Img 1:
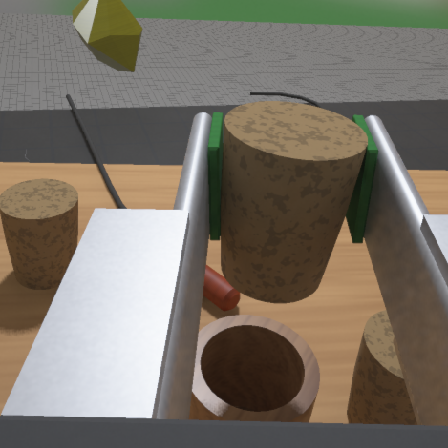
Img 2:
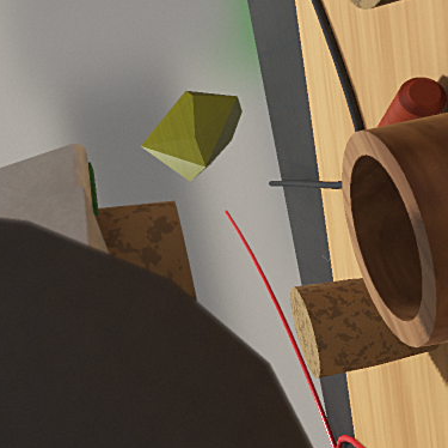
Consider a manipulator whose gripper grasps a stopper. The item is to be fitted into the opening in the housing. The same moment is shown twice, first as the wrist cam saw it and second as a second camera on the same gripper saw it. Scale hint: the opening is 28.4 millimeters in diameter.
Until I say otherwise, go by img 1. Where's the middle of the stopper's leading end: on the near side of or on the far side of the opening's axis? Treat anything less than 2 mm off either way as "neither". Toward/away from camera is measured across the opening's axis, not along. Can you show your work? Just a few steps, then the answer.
Img 1: leading end at (270, 268), opening at (252, 364)
Img 2: leading end at (188, 268), opening at (382, 236)
Let g be the gap along the axis, d the offset away from img 1's camera, and s the offset to the right in img 1
s ≈ 0.2 mm
In img 1 it looks 22.2 mm out along the axis: 0.65 g + 0.76 d = 22.2
In img 2 it looks 31.4 mm out along the axis: 0.95 g + 0.22 d - 0.21 s = 31.4
Solving: g = 32.8 mm, d = 1.1 mm
=> neither

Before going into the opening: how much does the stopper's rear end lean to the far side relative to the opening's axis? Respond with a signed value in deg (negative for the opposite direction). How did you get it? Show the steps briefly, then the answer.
If it were straight, the stopper would be seen about 51° from end-on
It's seen about 52° from end-on
Its rear end leans 52 - 51 = 1° to the far side, so its leading end points to the near side
=> 1
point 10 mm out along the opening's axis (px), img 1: (257, 338)
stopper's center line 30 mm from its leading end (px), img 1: (290, 157)
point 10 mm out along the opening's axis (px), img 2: (321, 248)
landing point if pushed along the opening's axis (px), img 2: (379, 231)
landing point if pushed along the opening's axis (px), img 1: (253, 361)

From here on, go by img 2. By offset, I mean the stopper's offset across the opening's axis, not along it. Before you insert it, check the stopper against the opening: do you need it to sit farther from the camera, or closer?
Closer

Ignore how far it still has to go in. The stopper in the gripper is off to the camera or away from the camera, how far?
Away from the camera, 0.7 mm.
